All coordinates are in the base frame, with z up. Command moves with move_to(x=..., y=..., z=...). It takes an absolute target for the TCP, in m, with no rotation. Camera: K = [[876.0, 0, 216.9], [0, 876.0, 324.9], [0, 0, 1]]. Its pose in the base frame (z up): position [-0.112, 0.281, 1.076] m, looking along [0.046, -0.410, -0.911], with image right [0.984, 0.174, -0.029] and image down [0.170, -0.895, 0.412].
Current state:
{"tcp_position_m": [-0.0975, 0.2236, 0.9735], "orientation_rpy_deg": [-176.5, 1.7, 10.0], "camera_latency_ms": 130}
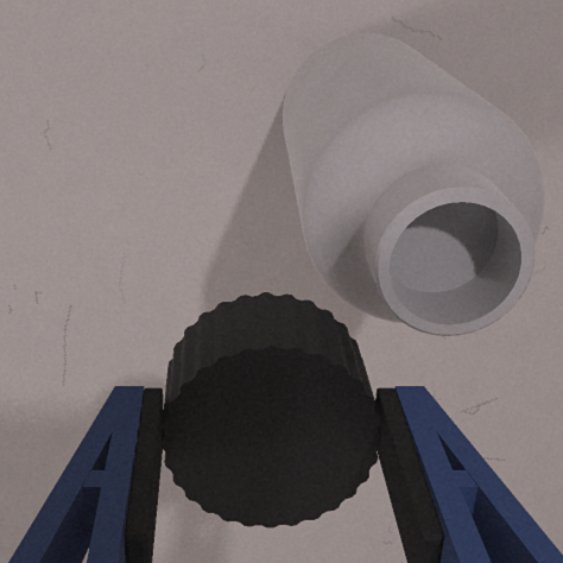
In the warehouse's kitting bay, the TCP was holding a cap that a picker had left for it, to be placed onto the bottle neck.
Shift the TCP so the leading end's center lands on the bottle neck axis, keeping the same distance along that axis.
move_to(x=-0.0750, y=0.2448, z=0.9735)
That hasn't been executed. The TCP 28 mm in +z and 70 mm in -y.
move_to(x=-0.0975, y=0.1536, z=1.0015)
